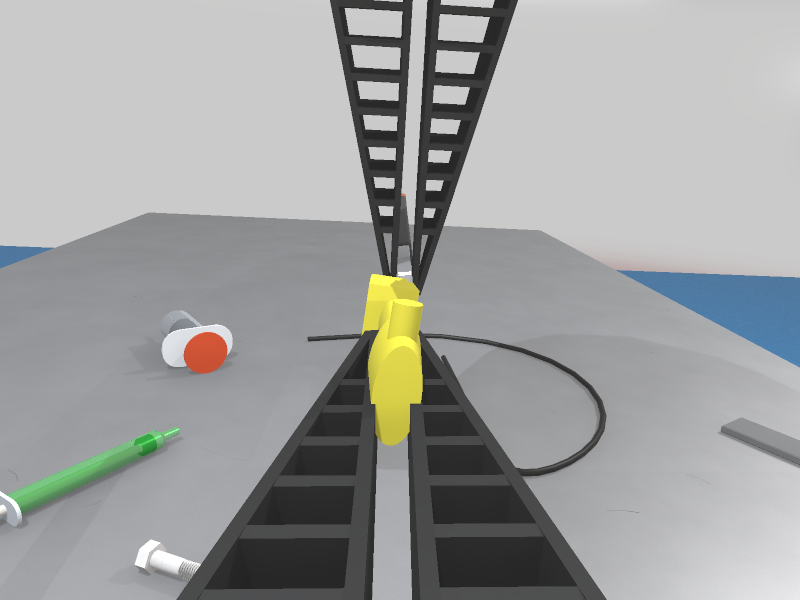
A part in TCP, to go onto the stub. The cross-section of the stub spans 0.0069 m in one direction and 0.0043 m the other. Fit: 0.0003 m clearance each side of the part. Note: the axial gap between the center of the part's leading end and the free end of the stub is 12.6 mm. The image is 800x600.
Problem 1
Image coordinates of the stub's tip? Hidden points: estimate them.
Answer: [405, 284]
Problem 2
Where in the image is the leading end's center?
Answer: [386, 299]
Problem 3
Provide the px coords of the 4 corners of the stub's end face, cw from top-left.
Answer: [398, 274], [410, 273], [412, 293], [400, 294]
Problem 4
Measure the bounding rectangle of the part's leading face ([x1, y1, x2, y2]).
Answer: [364, 273, 408, 324]
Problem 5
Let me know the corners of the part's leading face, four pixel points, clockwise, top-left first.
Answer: [371, 273], [408, 279], [401, 324], [364, 319]
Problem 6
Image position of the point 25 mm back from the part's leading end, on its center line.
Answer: [388, 319]
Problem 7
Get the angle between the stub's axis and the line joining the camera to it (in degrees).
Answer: 17.9
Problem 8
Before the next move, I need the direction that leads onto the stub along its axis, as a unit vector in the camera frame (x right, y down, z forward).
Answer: [-0.02, -0.33, 0.94]
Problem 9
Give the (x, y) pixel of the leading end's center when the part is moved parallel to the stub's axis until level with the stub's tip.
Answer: [386, 285]
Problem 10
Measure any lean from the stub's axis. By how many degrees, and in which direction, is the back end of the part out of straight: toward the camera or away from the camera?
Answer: 8.7°, toward the camera
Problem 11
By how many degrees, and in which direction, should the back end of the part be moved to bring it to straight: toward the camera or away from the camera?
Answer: 8.7°, away from the camera
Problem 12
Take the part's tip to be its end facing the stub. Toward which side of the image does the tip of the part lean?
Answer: Left
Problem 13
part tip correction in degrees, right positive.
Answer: 1.9
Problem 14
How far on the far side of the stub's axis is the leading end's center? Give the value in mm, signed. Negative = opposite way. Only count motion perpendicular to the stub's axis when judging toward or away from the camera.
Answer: 0
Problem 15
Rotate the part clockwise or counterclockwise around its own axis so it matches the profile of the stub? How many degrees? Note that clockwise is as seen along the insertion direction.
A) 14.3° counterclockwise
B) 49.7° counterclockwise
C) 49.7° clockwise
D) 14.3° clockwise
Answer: A
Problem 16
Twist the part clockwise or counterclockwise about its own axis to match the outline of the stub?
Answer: Counterclockwise
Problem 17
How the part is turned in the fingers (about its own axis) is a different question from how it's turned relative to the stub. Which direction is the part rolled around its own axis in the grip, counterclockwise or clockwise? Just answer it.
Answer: Clockwise
